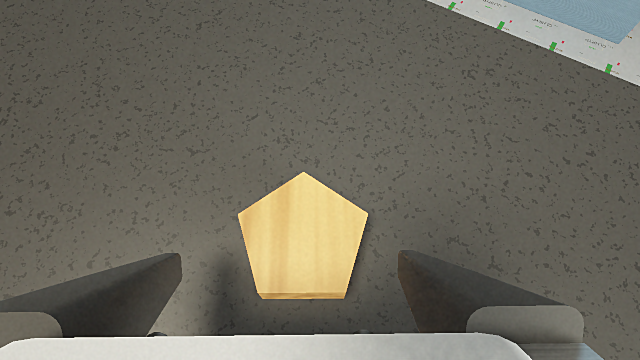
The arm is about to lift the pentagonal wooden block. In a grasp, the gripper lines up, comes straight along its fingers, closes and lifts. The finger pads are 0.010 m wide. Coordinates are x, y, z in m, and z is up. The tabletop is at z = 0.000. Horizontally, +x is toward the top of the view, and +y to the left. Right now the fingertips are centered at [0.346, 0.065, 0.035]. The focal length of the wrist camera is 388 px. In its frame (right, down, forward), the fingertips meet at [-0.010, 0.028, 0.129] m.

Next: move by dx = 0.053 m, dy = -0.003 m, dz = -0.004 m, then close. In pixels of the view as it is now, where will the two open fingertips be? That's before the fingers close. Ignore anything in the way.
[214, 138] and [393, 136]

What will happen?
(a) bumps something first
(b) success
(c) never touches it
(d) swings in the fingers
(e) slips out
c

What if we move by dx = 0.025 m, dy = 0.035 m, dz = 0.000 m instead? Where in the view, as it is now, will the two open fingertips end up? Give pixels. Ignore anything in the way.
[95, 197] and [294, 195]

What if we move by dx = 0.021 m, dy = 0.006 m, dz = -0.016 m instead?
[188, 223] and [371, 221]

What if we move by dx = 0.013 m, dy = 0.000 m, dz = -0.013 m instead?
[197, 240] and [388, 238]
